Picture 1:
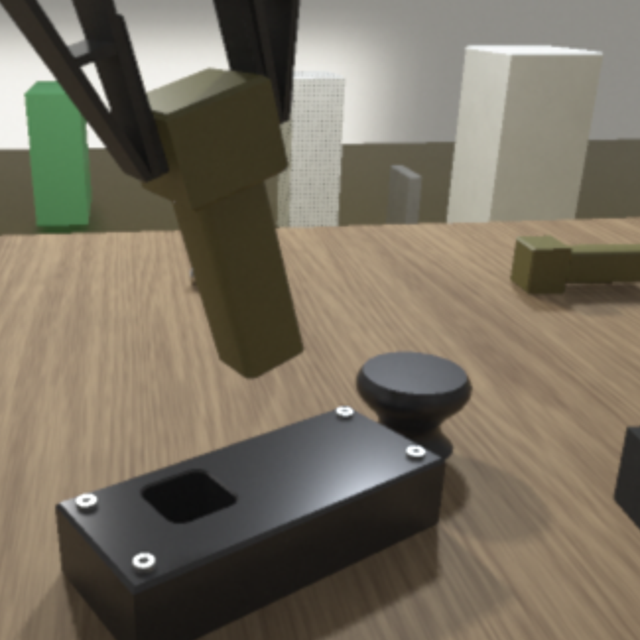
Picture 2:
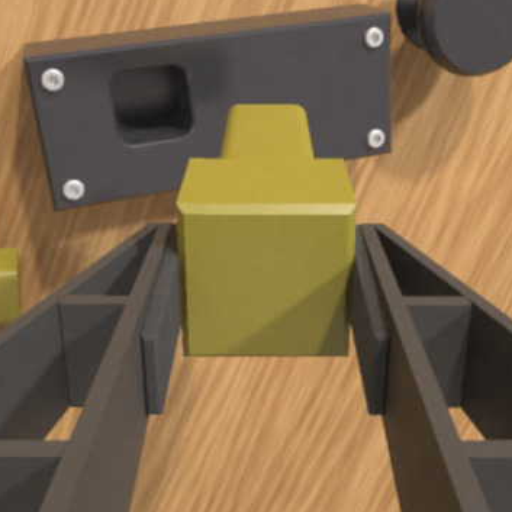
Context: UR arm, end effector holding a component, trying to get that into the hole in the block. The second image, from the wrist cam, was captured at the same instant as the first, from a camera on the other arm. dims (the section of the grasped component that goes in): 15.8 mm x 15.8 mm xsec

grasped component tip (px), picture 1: (260, 353)
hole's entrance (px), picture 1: (188, 494)
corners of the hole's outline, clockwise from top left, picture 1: (136, 489), (200, 466), (242, 500), (175, 526)
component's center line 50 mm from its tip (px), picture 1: (203, 140)
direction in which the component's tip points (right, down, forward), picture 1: [0.23, 0.81, 0.53]
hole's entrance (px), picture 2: (153, 106)
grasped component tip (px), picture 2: (266, 141)
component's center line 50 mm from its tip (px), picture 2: (266, 251)
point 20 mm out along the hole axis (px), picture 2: (166, 129)
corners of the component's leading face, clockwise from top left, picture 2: (227, 104), (306, 104), (304, 177), (228, 177)
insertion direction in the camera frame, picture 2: [-0.29, -0.34, 0.90]
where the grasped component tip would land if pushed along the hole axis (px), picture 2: (230, 103)
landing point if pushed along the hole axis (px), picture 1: (258, 474)
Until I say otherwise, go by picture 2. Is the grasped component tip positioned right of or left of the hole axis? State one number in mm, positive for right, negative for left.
19
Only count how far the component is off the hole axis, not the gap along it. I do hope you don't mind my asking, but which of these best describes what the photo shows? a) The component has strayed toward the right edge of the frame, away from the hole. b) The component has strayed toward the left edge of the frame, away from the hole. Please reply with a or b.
a
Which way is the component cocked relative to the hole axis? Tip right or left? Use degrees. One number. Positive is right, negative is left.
16
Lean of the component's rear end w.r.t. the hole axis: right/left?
left
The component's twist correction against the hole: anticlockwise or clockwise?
The twist correction is anticlockwise.
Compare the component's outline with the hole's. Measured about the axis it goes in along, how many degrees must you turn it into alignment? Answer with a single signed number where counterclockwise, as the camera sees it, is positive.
+5 degrees
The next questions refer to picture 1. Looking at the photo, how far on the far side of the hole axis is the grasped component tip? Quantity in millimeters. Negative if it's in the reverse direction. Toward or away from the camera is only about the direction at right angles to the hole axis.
9
